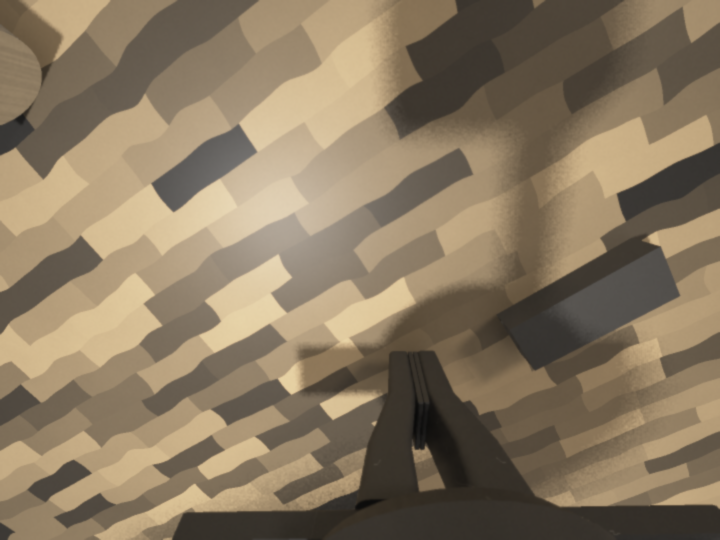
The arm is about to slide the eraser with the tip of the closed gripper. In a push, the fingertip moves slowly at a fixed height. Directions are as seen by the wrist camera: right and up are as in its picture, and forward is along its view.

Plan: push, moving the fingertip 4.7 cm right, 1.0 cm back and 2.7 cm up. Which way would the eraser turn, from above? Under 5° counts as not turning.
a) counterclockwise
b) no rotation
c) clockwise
c

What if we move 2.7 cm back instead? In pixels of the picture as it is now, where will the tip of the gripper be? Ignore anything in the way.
(426, 404)
